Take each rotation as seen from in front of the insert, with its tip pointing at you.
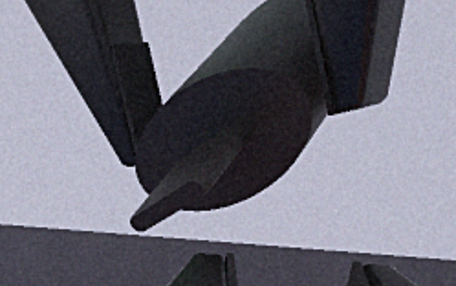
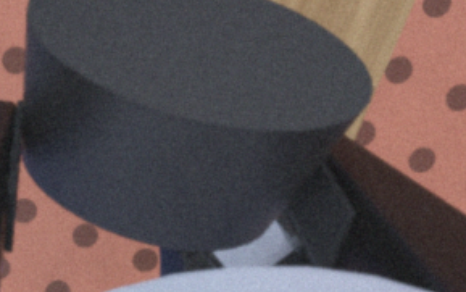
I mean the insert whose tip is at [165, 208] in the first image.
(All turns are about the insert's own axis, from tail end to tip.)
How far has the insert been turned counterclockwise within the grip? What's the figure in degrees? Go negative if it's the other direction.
16
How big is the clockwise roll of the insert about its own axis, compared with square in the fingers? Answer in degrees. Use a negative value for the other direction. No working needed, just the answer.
-16
